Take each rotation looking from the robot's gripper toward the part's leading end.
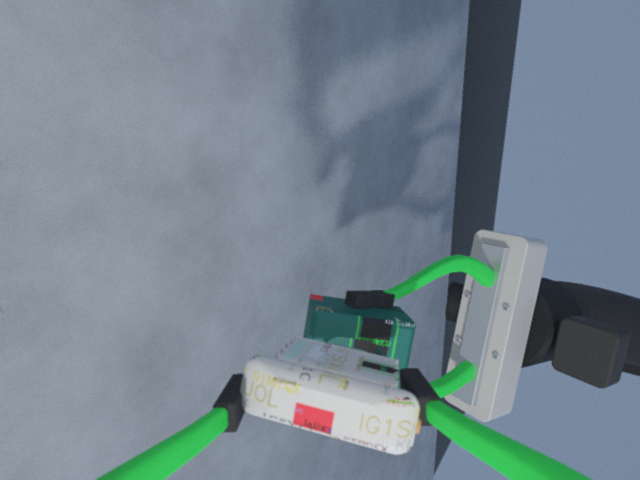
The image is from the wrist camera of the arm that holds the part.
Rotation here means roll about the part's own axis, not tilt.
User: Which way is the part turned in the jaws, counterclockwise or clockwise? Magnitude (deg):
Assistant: 12° clockwise
